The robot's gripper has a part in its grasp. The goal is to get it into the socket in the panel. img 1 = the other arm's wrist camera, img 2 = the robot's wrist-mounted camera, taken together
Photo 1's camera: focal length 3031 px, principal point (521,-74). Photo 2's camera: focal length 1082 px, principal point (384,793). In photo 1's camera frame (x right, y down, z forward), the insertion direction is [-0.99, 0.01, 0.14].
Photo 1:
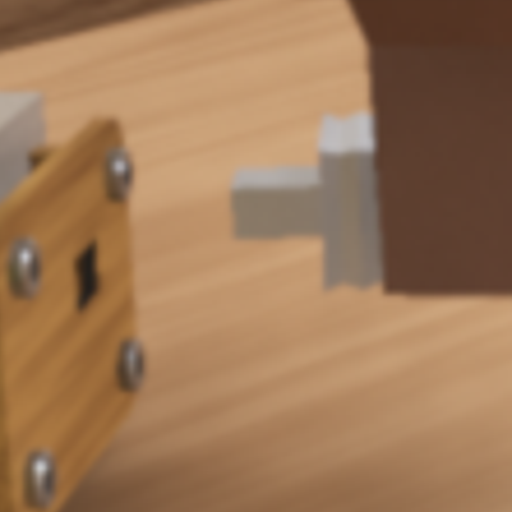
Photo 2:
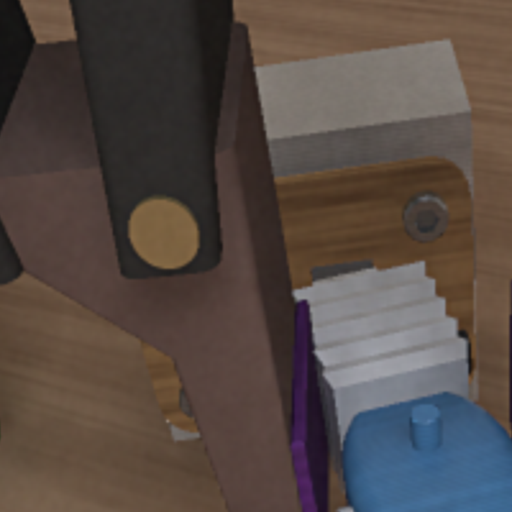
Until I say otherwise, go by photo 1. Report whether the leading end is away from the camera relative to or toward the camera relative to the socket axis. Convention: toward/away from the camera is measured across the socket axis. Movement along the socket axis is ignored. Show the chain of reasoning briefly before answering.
Photo 1: leading end at (234,204), socket at (86,276)
Photo 2: leading end at (346,295), socket at (344,285)
Let g be the gap along the axis, d the offset away from photo 1's camera, and s the offset downward in photo 1
s ≈ -6.8 mm
In photo 1 it looks 13.6 mm out along the axis: 0.96 g + 0.28 d = 13.6
In photo 2 it looks 0.1 mm across the axis (right is positive): 0.96 d - 0.28 s = 0.1
Solving: g = 14.7 mm, d = -1.9 mm
Answer: toward

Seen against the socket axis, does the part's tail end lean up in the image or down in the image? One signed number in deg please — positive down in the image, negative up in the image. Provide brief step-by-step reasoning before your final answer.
Leading end at (234,204)
10 mm back along its center line: (340,200)
If it were straight, that would be at (338,204)
The difference has a component of 4.0 px up in the image
At about 10.7 px/mm, that's 4.0 / 10.7 = 0.4 mm
Its tail end leans asin(0.4 / 10) = 2° that way, so its leading end points down in the image
Answer: -2

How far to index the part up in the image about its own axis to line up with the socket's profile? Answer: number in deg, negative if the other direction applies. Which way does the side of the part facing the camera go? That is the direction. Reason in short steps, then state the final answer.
Across its leading end, its midline runs from (232,178) to (235,229)
Matched to the socket, that would run from (232,178) to (235,229)
So it's rolled about 0°
Answer: 0

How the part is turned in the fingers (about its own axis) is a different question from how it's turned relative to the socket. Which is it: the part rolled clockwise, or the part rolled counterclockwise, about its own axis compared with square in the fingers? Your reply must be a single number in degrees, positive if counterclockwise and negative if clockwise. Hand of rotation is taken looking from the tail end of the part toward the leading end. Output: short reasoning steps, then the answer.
Across its leading end, its midline runs from (232,178) to (235,229)
Square in the fingers, that would run from (232,178) to (235,229)
So it's rolled about 0°
Answer: 0

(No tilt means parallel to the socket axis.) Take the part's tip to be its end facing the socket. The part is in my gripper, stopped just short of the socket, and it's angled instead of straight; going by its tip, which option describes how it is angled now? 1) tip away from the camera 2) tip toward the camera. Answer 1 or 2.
2
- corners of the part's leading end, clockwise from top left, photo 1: (235,168), (237,219), (232,240), (230,188)
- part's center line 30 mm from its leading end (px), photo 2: (420,465)
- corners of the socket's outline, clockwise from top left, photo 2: (310,267), (372,259), (376,301), (317,310)
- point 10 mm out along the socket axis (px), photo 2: (349,331)
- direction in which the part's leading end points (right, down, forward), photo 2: [-0.25, -0.79, 0.57]
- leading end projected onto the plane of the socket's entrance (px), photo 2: (338,226)
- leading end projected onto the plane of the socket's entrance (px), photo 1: (82,203)

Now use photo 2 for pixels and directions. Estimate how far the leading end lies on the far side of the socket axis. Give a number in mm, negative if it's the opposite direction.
-7.0

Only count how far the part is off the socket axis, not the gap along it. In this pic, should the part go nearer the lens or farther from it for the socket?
Farther
